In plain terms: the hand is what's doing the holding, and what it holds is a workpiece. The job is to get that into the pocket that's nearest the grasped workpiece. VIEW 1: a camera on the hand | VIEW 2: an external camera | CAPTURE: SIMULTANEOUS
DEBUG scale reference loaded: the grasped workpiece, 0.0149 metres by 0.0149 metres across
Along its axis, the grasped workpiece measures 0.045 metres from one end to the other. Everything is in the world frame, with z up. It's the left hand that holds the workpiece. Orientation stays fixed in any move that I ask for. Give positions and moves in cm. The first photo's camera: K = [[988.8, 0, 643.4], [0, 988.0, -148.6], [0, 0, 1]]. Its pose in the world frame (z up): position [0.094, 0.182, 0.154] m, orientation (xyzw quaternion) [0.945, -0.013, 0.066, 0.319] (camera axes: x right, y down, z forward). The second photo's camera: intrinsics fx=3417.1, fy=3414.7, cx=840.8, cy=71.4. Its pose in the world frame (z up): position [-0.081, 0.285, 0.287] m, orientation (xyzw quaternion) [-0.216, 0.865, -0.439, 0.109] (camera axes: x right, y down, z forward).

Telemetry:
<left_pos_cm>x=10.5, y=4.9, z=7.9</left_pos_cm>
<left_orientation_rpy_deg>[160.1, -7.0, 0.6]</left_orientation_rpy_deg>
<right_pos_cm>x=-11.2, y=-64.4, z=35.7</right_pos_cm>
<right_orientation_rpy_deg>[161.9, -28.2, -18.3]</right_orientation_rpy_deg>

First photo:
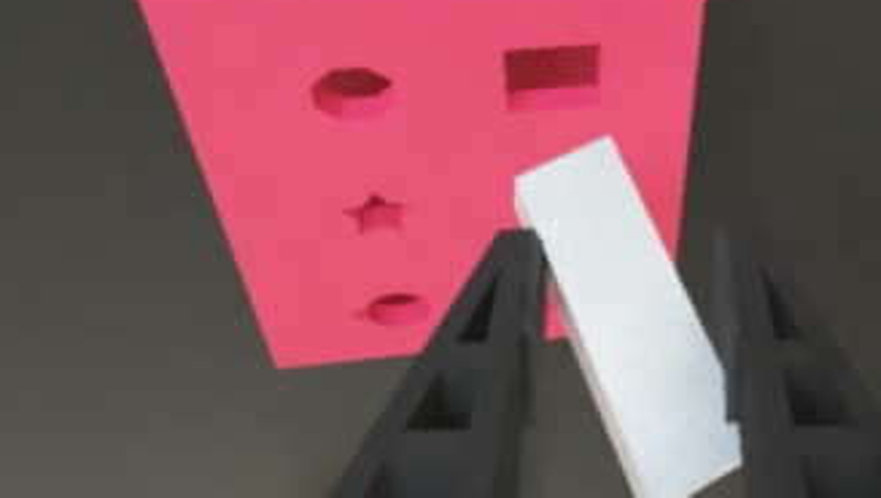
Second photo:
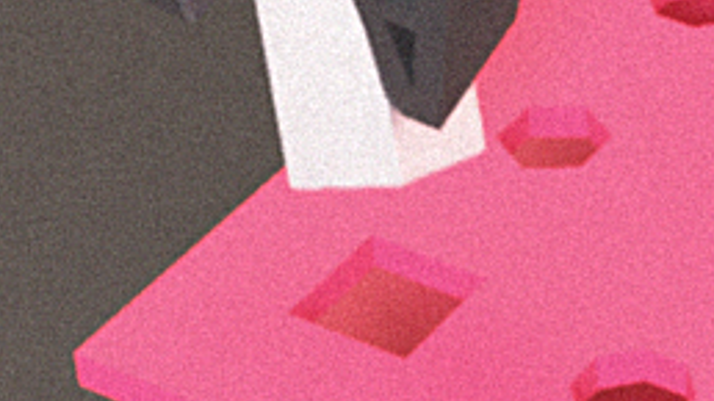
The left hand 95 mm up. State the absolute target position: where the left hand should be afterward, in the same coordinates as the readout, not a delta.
x=10.5, y=4.9, z=17.4
